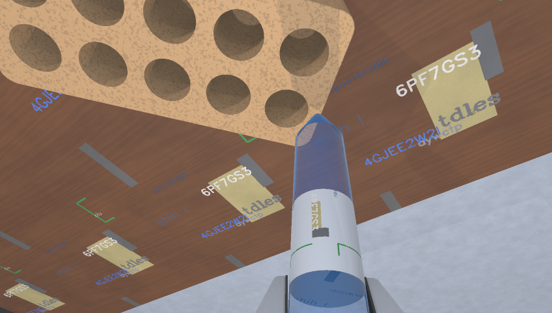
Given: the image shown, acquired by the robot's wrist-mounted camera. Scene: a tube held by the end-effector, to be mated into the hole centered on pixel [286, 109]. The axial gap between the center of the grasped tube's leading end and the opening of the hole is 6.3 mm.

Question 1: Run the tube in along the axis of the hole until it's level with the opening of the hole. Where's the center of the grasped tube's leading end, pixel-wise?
(317, 111)

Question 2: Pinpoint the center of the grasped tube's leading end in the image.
(317, 118)

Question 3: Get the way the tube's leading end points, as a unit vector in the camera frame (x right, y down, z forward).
[0.07, -0.65, 0.76]

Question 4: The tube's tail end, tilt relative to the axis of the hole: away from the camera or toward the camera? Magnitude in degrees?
away, 1°

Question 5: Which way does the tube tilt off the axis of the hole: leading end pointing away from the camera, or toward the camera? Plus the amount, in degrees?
toward, 1°

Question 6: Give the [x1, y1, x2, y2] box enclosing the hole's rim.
[264, 89, 308, 127]

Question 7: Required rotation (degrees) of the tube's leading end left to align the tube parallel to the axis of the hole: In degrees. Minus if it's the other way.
2

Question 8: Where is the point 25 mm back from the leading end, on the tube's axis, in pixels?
(319, 147)

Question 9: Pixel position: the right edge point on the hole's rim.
(308, 108)

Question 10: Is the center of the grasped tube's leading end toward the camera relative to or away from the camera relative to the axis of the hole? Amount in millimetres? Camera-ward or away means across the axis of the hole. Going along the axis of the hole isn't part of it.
away, 2.8 mm

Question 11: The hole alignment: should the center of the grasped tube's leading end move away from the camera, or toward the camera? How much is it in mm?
toward, 2.8 mm

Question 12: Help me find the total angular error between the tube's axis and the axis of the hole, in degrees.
2°
